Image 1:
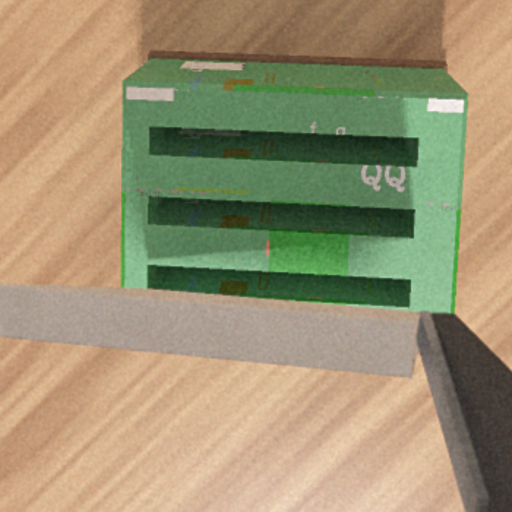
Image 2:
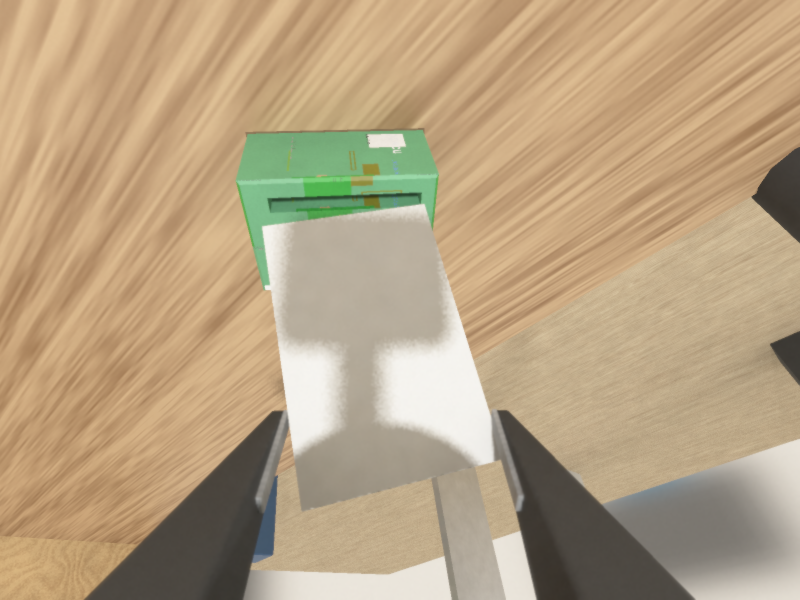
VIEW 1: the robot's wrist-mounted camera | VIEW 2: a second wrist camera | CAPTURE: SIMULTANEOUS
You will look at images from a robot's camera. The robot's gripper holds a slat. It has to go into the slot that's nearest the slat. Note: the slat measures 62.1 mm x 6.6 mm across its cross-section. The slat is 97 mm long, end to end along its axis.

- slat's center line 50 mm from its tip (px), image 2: (373, 339)
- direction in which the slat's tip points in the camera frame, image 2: [-0.23, -0.90, 0.38]
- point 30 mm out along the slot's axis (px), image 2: (349, 247)
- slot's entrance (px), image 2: (346, 202)
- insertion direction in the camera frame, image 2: [-0.13, -0.70, 0.70]

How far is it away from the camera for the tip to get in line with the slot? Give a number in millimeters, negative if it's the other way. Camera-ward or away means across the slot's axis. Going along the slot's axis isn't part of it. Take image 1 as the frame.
-1.4

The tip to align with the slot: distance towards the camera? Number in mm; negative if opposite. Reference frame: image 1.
1.4
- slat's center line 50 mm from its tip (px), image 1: (234, 319)
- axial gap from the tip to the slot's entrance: 14.1 mm
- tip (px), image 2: (346, 219)
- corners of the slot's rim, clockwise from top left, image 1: (147, 264), (411, 279), (409, 307), (146, 292)
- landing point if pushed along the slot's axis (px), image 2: (344, 199)
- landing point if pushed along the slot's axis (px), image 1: (279, 291)

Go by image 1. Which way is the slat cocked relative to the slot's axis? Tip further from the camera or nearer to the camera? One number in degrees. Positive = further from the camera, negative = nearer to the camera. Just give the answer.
20.7

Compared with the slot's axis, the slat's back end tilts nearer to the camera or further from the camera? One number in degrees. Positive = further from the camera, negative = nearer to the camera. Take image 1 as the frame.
-20.7

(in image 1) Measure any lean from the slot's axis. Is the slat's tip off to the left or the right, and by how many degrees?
The right, 8.6°

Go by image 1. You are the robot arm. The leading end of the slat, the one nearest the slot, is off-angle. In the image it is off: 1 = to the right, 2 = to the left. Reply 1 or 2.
1
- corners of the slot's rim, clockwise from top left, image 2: (267, 198), (421, 192), (420, 206), (270, 212)
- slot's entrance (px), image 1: (277, 285)
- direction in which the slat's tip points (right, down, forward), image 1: [0.21, 0.23, 0.95]
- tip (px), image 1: (277, 315)
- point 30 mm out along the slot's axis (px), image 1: (272, 338)
